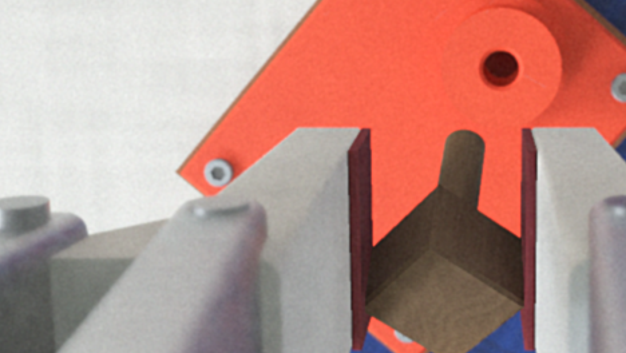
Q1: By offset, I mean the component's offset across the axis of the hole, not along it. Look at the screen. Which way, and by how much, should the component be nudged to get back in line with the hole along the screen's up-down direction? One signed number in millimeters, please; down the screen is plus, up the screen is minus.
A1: -7 mm

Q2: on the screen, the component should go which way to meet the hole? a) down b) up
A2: b

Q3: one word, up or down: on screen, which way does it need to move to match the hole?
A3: up

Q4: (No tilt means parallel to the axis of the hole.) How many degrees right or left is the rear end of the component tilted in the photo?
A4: 2.9° left.

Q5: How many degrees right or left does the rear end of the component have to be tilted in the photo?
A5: 2.9° right.

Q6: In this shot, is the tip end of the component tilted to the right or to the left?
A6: It's tilted to the right.

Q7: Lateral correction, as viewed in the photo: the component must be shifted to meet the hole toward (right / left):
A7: Right

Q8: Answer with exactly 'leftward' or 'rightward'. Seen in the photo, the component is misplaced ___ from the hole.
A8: leftward

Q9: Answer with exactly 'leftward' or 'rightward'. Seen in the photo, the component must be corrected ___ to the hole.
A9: rightward

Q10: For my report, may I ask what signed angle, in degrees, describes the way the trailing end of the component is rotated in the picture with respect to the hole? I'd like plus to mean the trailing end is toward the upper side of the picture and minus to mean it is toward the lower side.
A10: -27.4°
